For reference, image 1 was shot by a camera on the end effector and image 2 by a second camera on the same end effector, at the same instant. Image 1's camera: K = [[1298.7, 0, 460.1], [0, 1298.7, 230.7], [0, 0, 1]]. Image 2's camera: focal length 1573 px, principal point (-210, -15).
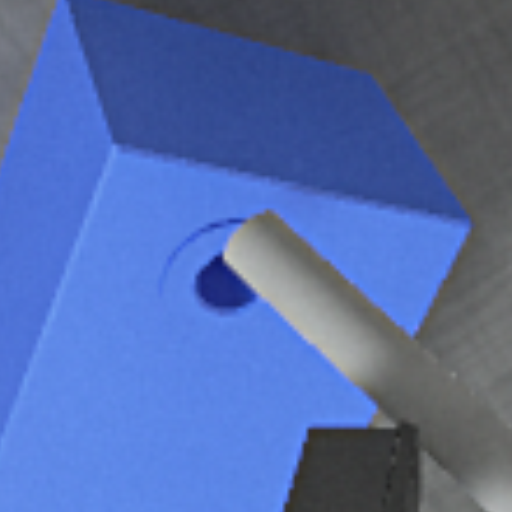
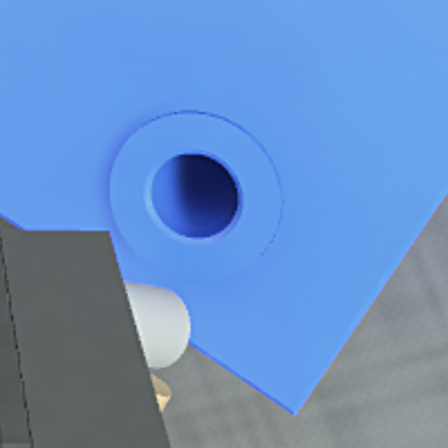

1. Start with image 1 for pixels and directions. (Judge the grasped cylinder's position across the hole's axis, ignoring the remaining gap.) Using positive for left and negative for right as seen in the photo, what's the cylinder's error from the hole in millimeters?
-4.3 mm
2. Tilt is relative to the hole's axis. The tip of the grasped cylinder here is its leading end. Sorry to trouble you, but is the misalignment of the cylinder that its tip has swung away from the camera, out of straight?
No
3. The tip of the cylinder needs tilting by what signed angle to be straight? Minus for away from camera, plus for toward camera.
-23°
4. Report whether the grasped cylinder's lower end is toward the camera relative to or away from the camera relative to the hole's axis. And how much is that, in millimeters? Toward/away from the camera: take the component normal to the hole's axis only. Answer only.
Toward, 12.6 mm
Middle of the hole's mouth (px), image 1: (234, 282)
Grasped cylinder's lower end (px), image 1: (251, 238)
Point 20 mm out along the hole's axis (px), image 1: (271, 374)
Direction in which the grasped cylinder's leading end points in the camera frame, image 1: [-0.71, -0.60, 0.36]
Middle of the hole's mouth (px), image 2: (193, 197)
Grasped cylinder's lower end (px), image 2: (156, 327)
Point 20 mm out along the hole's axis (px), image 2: (151, 236)
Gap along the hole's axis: 8.8 mm
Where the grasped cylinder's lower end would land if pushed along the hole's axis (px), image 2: (174, 306)
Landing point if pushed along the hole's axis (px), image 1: (235, 201)
